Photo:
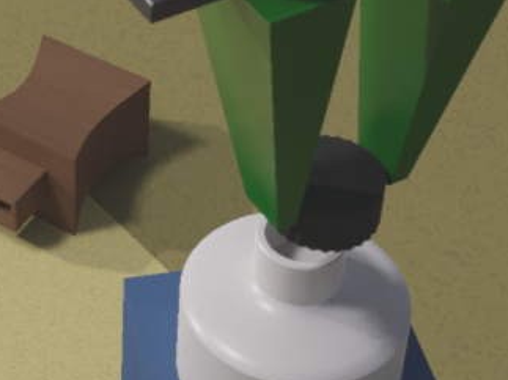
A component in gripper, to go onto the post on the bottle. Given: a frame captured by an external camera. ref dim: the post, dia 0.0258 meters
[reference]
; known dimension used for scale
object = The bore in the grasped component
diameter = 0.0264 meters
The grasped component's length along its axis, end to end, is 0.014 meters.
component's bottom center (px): (323, 210)
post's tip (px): (301, 234)
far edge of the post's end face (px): (305, 203)
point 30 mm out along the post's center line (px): (310, 157)
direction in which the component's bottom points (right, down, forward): [0.02, 0.81, 0.58]
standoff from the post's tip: 23.6 mm
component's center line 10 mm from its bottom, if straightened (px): (326, 183)
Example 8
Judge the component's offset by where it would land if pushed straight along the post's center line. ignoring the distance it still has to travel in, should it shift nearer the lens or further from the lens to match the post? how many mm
further from the lens, 13.1 mm
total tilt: 0°
